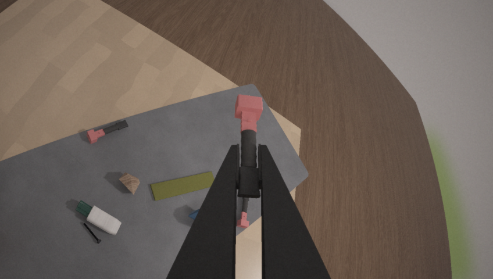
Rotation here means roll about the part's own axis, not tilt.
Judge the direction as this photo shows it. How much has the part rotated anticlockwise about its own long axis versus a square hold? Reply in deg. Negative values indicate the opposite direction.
-12
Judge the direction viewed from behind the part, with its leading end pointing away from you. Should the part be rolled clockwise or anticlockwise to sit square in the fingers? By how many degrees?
anticlockwise, 12°
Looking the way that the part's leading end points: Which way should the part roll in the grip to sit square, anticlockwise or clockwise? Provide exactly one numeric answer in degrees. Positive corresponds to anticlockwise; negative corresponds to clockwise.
12
